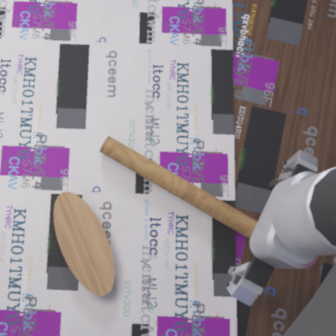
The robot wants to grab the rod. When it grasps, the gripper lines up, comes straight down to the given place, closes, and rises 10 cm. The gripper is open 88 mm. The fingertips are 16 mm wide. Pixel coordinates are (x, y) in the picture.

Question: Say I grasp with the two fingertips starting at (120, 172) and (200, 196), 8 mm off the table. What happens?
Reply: A finger hits the rod on the way in.
